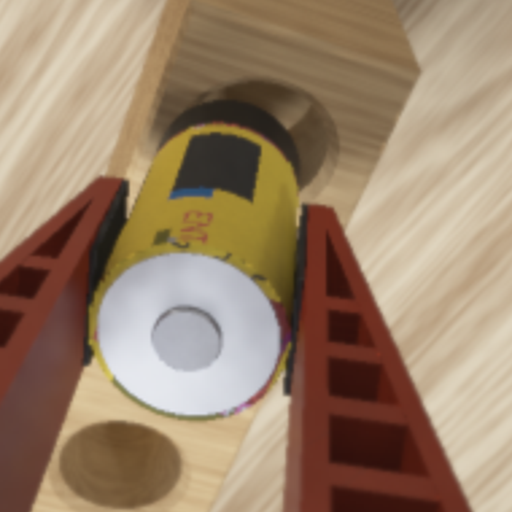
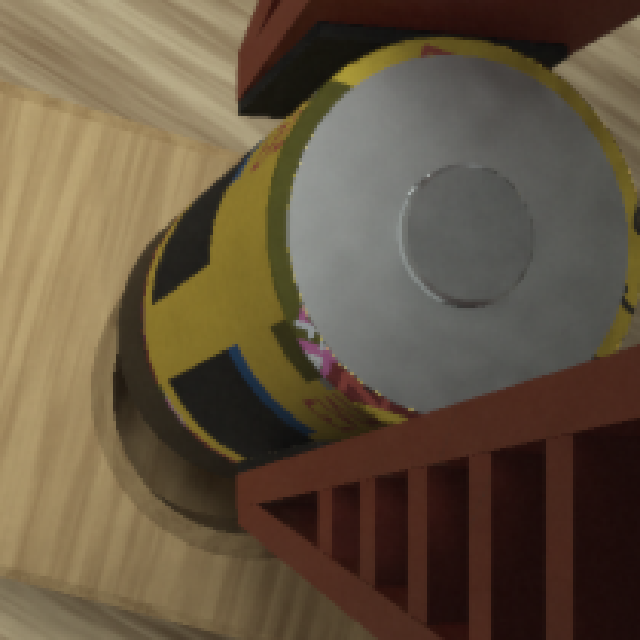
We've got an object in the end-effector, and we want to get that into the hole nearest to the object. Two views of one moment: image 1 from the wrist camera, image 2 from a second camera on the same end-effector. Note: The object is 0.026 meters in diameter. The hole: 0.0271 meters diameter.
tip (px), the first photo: (228, 166)
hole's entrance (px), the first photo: (255, 151)
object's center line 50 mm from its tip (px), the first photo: (187, 336)
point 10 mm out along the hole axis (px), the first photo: (256, 182)
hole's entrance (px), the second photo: (258, 393)
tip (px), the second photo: (257, 339)
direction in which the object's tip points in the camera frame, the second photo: [-0.28, 0.00, 0.96]
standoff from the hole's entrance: 4.5 mm
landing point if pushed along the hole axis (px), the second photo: (251, 340)
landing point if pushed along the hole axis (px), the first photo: (228, 152)
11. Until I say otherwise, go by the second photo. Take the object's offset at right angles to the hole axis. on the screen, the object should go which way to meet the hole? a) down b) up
a
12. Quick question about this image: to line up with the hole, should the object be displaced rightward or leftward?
It should be displaced rightward.
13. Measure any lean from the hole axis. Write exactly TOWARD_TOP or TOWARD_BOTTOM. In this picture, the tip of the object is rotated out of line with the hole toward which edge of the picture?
TOWARD_BOTTOM
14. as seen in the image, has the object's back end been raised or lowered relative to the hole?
it's been raised.
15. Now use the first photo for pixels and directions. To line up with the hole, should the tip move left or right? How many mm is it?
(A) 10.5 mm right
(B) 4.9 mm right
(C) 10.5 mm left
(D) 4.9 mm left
B
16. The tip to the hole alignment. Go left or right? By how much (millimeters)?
right, 4.9 mm
